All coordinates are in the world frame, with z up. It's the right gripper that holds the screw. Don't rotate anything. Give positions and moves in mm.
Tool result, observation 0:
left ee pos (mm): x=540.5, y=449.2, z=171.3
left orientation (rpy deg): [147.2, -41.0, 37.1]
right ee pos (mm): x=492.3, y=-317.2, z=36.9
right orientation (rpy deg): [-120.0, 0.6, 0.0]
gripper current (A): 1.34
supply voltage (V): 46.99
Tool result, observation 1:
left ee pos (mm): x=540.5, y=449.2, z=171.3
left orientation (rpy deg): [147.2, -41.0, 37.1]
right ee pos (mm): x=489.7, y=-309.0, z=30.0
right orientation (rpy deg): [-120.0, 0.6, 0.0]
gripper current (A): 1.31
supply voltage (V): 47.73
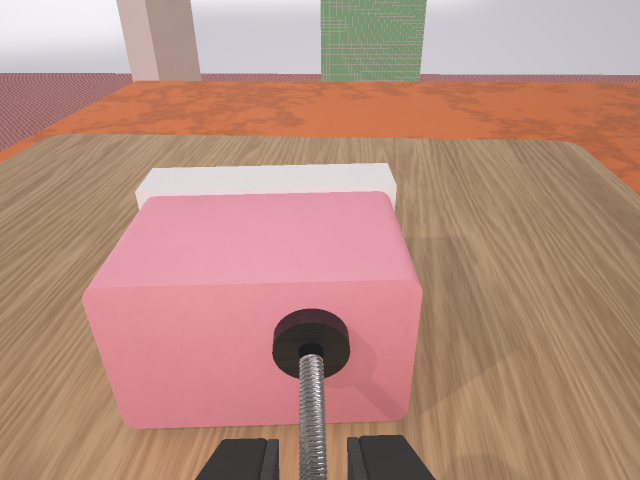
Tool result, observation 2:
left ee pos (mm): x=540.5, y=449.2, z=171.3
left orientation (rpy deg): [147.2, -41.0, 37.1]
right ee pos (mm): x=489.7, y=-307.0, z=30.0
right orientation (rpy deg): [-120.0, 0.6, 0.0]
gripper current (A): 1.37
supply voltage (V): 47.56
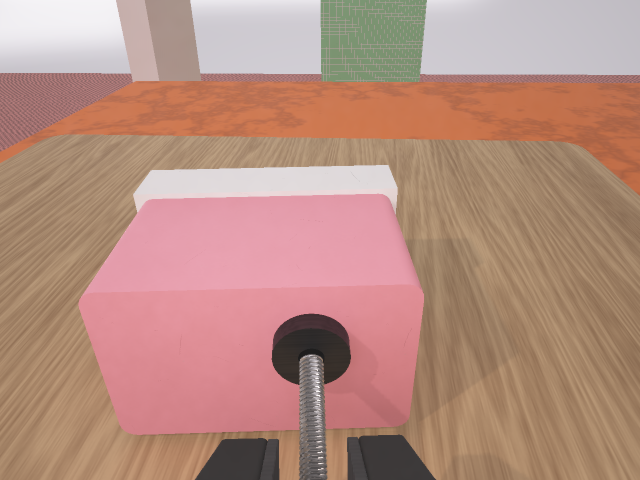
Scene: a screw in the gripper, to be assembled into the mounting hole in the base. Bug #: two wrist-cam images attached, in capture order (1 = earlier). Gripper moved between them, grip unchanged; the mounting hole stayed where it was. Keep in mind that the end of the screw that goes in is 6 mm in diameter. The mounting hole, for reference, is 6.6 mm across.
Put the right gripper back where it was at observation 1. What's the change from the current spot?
x=0.0, y=-2.0, z=0.0
